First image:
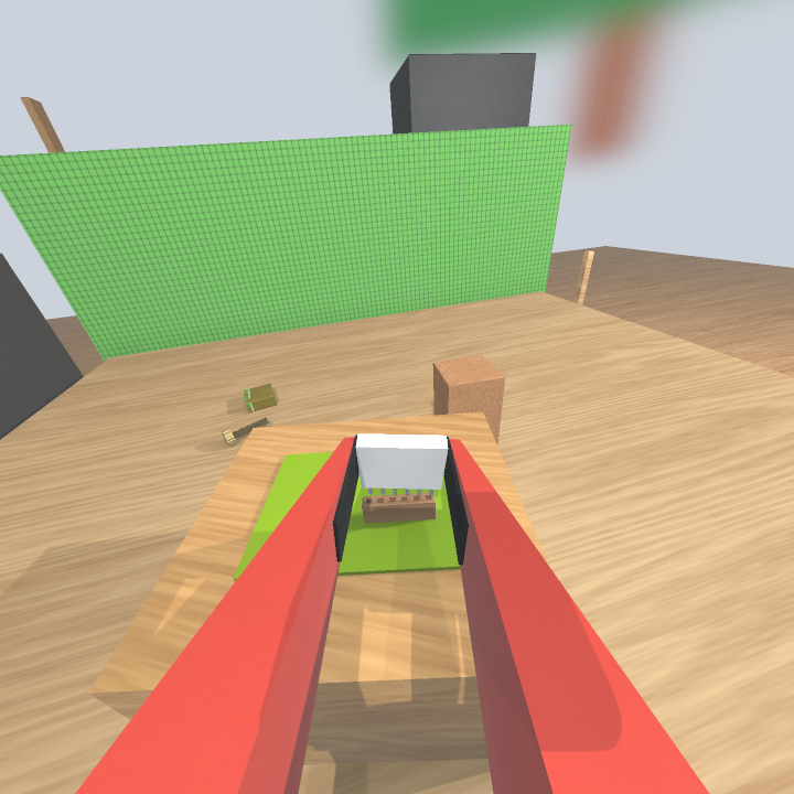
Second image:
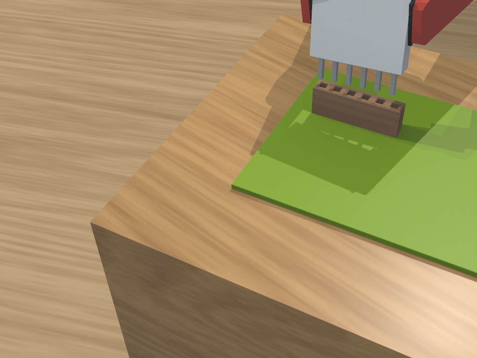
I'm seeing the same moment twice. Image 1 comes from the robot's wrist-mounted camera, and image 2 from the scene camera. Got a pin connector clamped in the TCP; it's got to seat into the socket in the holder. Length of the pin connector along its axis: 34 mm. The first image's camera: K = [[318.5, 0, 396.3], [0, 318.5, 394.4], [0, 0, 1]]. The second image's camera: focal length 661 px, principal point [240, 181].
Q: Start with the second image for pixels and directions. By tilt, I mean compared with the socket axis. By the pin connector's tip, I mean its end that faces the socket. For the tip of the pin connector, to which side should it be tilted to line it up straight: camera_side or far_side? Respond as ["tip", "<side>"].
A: ["tip", "far_side"]
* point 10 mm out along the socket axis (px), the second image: [361, 69]
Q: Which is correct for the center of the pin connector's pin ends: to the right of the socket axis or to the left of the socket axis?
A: left
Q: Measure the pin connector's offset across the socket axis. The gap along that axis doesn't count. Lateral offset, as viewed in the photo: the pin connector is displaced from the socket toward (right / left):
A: Left
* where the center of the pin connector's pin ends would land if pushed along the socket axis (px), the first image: [401, 498]
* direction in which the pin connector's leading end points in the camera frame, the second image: [0.01, 0.84, 0.55]
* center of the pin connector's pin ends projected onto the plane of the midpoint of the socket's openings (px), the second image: [354, 93]
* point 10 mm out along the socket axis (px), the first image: [396, 482]
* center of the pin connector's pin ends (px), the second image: [355, 86]
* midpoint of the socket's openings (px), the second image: [358, 94]
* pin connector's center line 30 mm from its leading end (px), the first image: [401, 448]
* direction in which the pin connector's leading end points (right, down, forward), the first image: [0.00, 0.74, 0.67]
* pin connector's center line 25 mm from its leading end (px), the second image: [362, 12]
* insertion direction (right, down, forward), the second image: [0.03, 0.71, 0.70]
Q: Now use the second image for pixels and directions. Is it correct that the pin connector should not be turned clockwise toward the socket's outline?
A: Yes
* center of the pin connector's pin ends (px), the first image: [401, 493]
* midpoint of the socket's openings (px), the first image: [398, 498]
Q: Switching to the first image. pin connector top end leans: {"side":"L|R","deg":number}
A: {"side":"R","deg":4}
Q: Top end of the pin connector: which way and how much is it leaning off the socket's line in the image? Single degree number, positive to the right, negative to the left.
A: 4°
